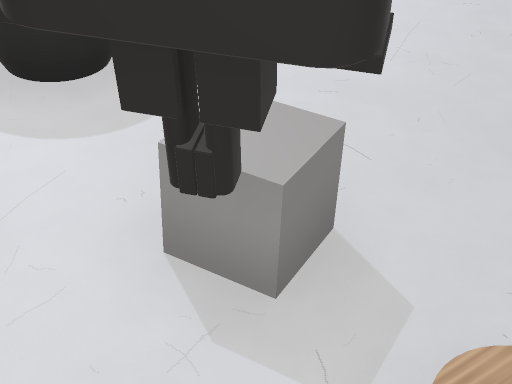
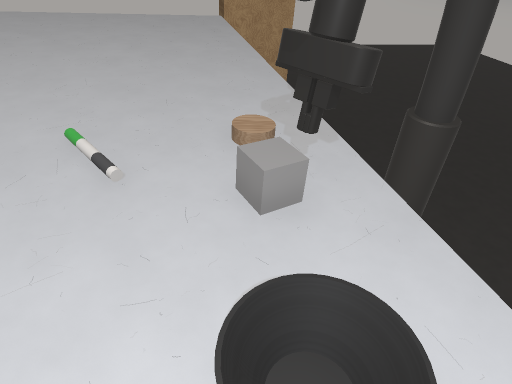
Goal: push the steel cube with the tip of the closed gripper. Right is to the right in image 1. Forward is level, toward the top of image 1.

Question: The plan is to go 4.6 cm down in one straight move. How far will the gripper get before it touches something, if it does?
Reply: All the way
